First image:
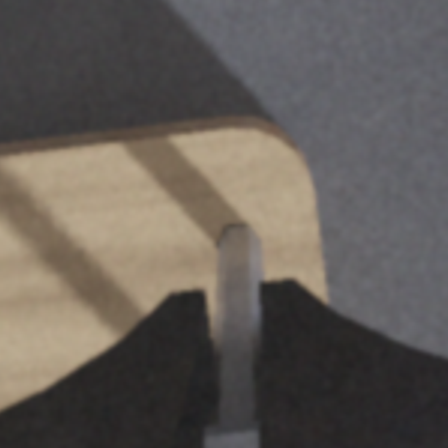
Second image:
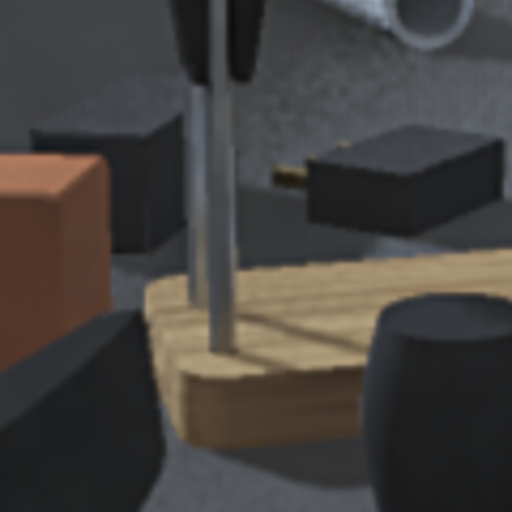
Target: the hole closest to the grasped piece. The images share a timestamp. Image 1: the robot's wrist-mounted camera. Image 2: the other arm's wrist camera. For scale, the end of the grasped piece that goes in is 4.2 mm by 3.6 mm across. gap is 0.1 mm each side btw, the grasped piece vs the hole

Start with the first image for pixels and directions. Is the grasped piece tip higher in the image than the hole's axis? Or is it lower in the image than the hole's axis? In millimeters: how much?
0 mm

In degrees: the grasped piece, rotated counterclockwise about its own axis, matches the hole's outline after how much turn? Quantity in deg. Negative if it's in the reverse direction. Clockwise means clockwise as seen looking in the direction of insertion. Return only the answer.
0

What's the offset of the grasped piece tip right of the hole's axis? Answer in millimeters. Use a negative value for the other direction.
0
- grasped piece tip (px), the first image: [240, 244]
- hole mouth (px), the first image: [238, 243]
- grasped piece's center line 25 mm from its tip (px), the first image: [240, 301]
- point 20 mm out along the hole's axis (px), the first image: [238, 288]
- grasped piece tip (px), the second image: [223, 349]
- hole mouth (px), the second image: [224, 350]
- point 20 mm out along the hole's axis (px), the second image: [221, 218]
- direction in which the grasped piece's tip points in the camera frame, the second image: [0.00, 0.98, 0.19]
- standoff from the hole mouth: 0 mm
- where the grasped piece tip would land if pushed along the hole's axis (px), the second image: [223, 350]
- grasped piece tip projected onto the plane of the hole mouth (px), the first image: [240, 243]

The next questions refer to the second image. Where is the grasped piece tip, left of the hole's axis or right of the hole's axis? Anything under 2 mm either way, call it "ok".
ok
